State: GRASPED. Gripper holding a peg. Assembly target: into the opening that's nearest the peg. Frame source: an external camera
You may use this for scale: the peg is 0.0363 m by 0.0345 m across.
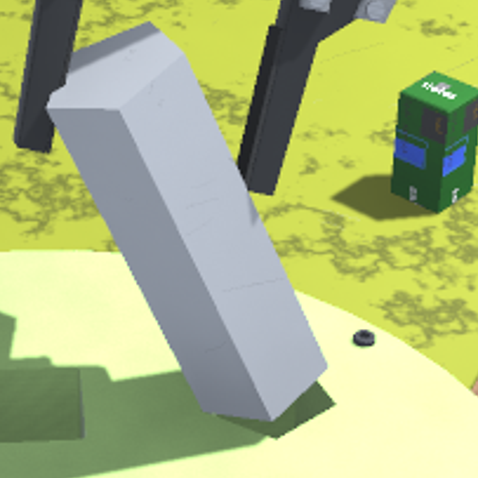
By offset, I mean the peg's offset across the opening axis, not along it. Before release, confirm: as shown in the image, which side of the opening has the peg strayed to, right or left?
Left
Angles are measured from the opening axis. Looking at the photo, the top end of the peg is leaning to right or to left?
left
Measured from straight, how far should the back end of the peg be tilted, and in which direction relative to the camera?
5°, away from the camera
